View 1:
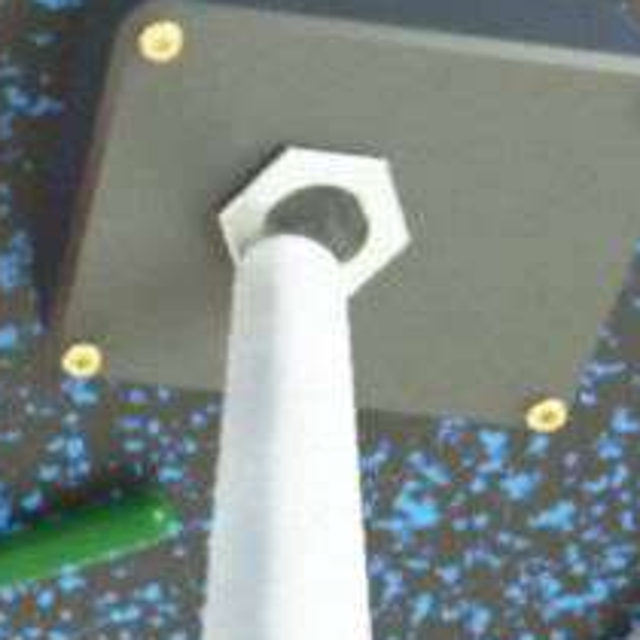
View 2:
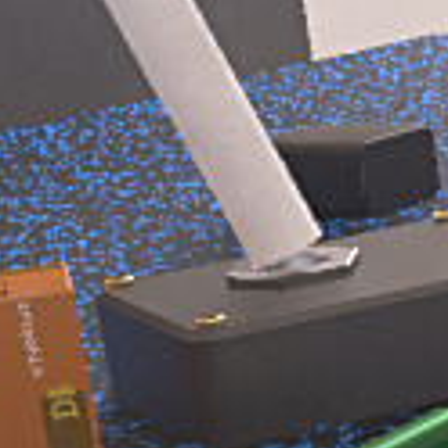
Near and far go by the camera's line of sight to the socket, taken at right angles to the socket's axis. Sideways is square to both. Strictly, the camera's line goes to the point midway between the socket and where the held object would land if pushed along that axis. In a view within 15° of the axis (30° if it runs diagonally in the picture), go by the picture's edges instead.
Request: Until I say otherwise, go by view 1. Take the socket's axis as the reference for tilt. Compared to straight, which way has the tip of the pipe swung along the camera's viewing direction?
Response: Away from the camera
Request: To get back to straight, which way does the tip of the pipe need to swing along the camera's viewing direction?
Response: Toward the camera
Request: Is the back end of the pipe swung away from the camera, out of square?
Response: No
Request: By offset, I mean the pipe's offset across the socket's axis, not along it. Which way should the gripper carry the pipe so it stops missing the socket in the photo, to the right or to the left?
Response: It should carry it to the right.
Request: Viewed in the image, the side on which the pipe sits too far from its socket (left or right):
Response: Left
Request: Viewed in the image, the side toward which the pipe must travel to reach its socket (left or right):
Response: Right
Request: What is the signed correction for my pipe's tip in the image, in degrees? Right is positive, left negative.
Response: -10.0°
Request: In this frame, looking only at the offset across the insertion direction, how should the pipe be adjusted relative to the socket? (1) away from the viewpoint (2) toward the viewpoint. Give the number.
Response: 2
